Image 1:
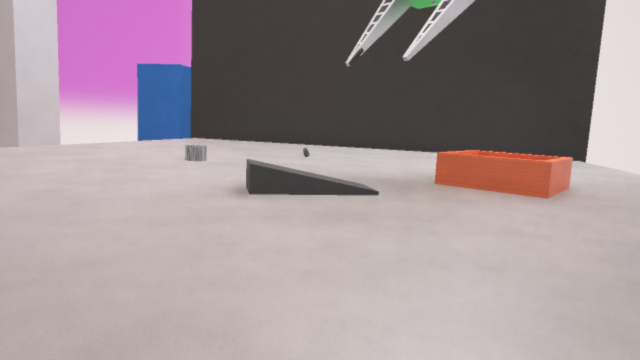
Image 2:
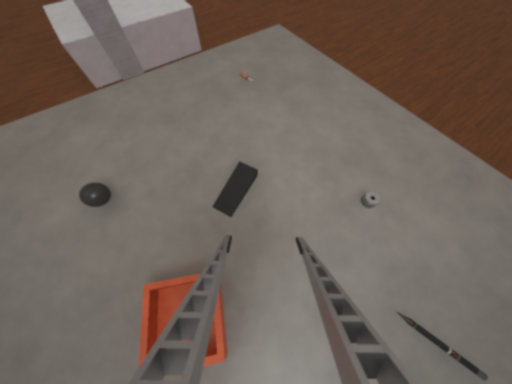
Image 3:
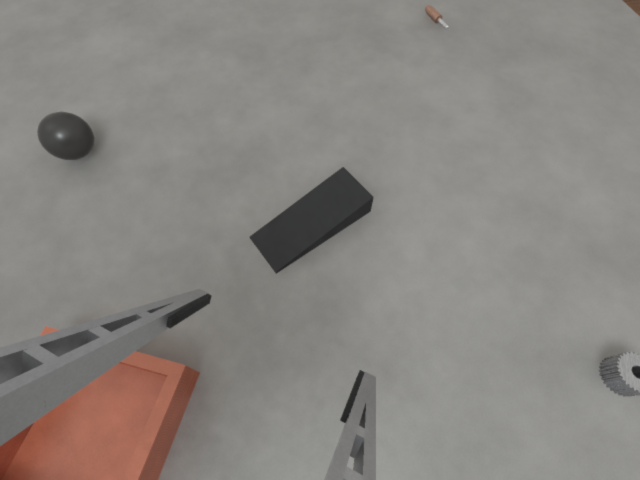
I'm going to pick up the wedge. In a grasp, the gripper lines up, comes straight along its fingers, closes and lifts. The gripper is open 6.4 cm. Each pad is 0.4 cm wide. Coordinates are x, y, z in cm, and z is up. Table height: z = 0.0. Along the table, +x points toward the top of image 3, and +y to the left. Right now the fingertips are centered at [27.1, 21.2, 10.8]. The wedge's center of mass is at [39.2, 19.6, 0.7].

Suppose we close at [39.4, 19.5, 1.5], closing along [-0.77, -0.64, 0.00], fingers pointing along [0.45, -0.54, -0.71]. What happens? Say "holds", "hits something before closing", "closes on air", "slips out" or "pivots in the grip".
slips out
